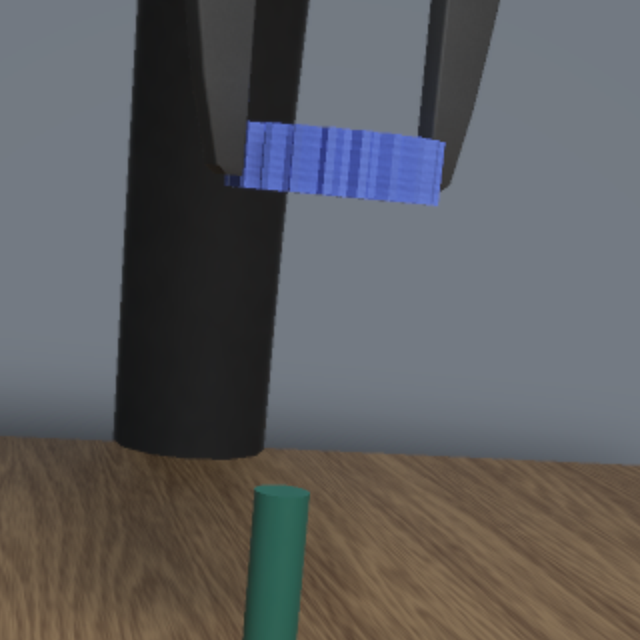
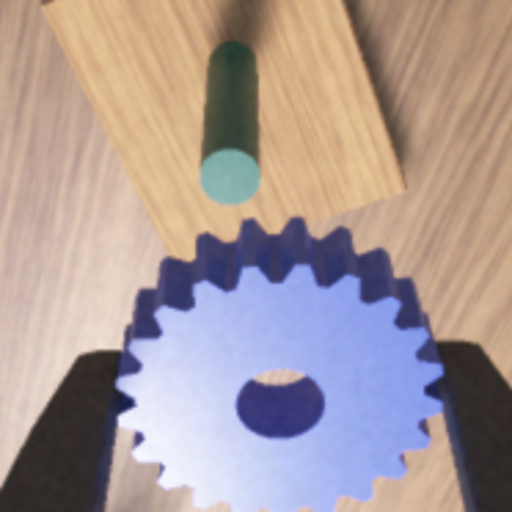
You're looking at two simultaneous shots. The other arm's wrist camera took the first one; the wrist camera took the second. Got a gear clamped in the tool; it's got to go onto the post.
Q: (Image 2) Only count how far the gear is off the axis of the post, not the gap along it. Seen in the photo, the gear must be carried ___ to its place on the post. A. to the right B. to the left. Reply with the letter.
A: B

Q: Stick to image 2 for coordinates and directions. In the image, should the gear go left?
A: Yes

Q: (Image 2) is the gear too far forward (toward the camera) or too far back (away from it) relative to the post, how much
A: too far forward, 3.6 mm

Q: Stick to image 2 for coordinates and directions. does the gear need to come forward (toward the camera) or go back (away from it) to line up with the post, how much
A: back, 3.6 mm
